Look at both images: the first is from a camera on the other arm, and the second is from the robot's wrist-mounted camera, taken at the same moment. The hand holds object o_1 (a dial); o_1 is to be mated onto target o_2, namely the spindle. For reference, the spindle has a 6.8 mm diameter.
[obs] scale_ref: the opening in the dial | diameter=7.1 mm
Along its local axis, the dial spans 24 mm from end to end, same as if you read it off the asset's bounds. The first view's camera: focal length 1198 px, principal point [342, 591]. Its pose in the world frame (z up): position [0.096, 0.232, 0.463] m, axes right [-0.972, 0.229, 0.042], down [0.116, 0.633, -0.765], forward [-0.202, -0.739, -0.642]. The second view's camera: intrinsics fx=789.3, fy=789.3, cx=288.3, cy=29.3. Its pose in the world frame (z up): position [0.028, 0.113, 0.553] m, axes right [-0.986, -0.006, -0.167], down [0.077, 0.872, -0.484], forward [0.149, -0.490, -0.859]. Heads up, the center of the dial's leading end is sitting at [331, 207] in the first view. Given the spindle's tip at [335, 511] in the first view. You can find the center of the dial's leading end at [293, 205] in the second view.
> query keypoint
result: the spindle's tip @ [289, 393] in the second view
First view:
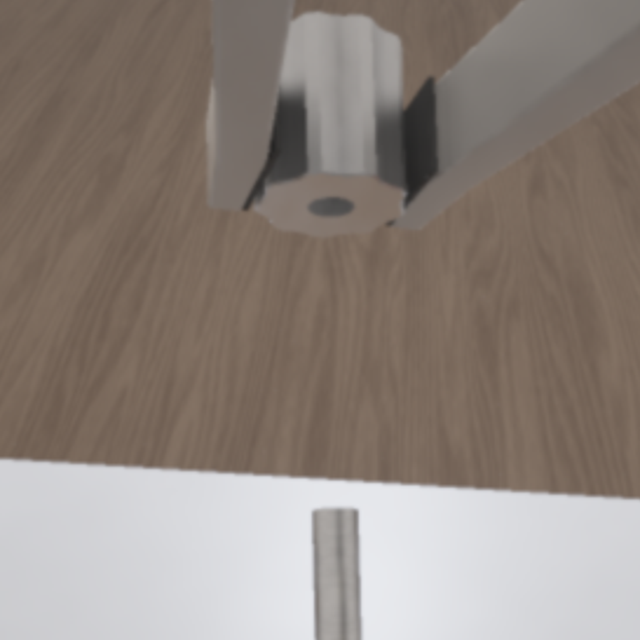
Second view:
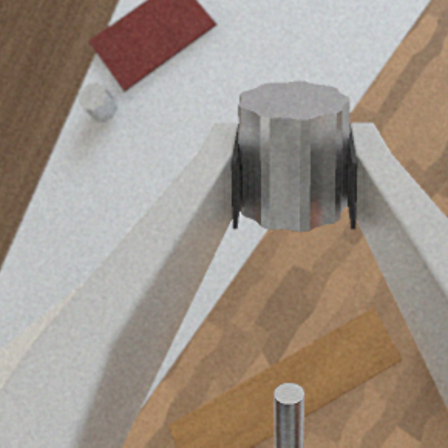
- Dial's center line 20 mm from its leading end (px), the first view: [327, 80]
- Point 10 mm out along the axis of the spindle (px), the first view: [333, 443]
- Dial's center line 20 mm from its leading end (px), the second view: [293, 116]
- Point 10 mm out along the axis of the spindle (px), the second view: [289, 355]
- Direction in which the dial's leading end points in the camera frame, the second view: [0.00, 0.97, 0.26]
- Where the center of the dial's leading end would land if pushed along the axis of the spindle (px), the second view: [293, 390]
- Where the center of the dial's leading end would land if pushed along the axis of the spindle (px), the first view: [339, 512]

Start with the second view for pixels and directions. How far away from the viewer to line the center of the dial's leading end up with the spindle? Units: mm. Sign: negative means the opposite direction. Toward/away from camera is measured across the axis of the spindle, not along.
-0.9

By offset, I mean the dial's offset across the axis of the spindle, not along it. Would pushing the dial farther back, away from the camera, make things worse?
Yes

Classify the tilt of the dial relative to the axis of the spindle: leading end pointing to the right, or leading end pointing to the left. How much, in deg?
0°
